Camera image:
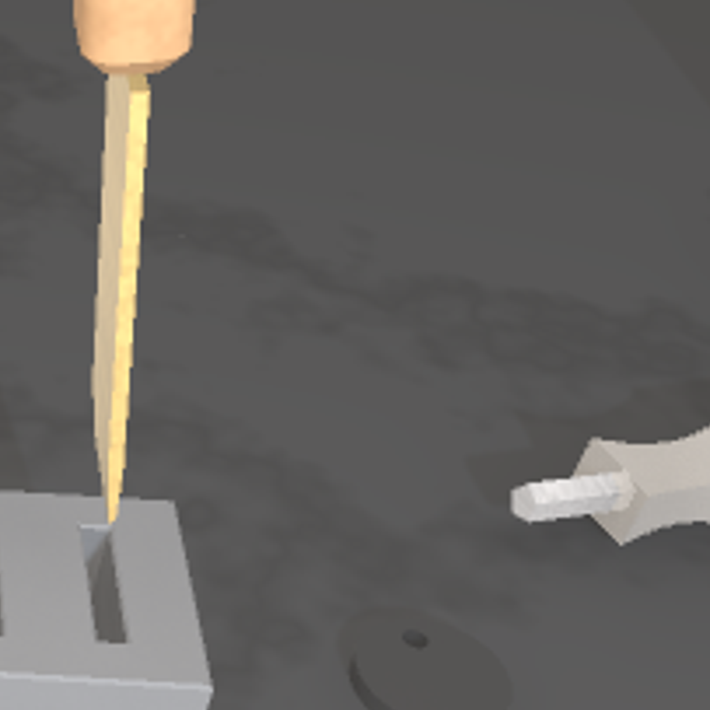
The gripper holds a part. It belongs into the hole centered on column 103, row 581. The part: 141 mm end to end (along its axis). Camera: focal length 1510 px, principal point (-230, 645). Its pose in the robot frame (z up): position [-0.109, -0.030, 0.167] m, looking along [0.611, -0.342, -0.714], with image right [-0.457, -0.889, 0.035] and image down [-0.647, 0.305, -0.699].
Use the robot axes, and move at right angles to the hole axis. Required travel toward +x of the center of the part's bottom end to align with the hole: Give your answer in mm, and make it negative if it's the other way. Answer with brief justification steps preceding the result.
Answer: Move to the right ≈ 3.1 mm, along [-0.71, -0.71, 0.00]
Move further from the camera ≈ -7.8 mm, along [0.71, -0.71, 0.00]
x: 3.1 × -0.71 + -7.8 × 0.71 = -7.7 mm
Answer: -7.7
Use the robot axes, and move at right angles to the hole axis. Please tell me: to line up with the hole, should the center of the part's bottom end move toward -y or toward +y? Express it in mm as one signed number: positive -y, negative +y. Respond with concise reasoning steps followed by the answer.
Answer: Move to the right ≈ 3.1 mm, along [-0.71, -0.71, 0.00]
Move further from the camera ≈ -7.8 mm, along [0.71, -0.71, 0.00]
y: 3.1 × -0.71 + -7.8 × -0.71 = 3.3 mm
Answer: -3.3
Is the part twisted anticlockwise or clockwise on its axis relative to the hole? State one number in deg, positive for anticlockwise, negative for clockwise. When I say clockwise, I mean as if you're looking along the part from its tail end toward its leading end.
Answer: 0
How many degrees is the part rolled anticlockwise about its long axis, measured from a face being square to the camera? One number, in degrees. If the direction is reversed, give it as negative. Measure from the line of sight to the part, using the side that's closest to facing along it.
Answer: 7
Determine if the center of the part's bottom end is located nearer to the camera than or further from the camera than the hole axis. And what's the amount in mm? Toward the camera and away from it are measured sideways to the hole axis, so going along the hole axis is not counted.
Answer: further, 7.8 mm
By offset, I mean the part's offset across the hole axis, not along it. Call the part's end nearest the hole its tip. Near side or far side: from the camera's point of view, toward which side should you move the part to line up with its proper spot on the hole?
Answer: Near side
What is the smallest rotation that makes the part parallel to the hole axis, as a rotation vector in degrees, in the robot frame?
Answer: [7, -4, 0]
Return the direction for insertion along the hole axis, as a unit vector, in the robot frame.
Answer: [0.00, 0.00, -1.00]
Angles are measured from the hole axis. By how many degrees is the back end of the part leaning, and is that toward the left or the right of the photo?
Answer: 8°, toward the left.
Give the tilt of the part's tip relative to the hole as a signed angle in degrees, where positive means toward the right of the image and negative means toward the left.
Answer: +8°
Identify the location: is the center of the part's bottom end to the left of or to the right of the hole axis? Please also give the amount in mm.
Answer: left, 3.1 mm
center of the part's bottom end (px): (104, 474)
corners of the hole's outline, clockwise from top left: (81, 525), (109, 527), (127, 641), (97, 639)
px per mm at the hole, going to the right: 8.4
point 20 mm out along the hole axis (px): (138, 451)
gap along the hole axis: 9.8 mm
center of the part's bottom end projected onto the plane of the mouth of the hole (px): (89, 535)
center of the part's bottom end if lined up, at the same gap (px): (119, 520)
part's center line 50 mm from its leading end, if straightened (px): (203, 72)
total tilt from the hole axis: 8 deg
